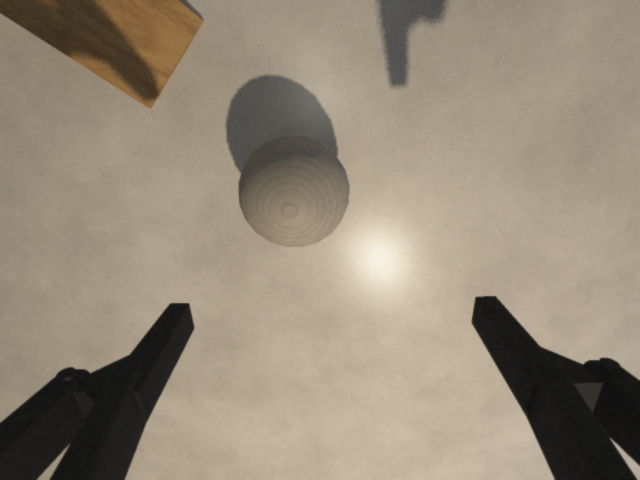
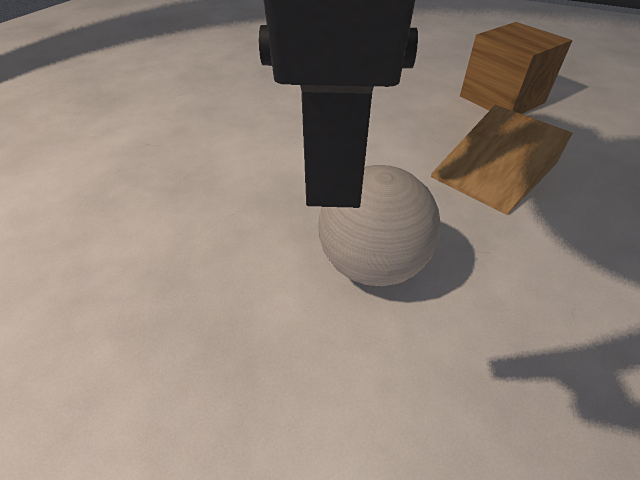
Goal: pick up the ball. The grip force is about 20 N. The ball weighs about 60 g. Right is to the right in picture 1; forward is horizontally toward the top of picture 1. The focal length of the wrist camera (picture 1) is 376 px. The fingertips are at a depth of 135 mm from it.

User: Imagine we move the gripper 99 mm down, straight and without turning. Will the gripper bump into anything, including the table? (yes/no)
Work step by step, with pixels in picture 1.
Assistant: Path of the gripper's tip: [331, 313] to [328, 215]
Height above the table: 107 mm to 8 mm
Nothing is in the way.
Answer: no

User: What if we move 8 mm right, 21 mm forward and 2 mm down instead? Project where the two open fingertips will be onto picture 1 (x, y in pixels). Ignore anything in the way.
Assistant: [208, 262] and [504, 255]

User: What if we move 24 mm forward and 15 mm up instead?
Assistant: [165, 279] and [504, 271]

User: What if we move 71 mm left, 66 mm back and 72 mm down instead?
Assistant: [128, 334] and [294, 330]

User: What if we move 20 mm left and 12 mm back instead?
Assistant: [142, 341] and [412, 336]

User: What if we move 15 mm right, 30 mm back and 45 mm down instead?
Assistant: [259, 313] and [461, 308]

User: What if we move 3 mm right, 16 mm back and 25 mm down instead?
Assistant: [222, 313] and [453, 308]

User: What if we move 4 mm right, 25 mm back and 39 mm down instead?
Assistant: [233, 310] and [443, 305]

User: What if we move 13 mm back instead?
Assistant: [196, 344] and [467, 339]
